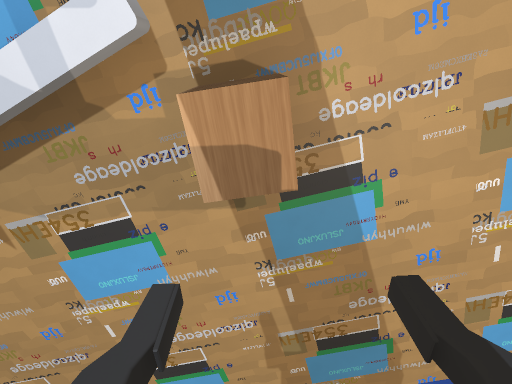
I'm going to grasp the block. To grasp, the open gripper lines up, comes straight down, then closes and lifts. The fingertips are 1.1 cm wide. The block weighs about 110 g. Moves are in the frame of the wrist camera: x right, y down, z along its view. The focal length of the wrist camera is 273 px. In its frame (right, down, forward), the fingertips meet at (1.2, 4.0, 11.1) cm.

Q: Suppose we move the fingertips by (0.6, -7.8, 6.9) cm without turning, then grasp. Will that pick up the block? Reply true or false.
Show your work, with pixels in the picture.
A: Open fingertips: (219, 136) and (346, 132)
Their height above the table: 1.8 cm
Way in: a finger hits the block at (210, 143).
Answer: false

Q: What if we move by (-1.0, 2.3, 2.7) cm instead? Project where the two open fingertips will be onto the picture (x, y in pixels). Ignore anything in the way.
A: (176, 317) and (342, 312)
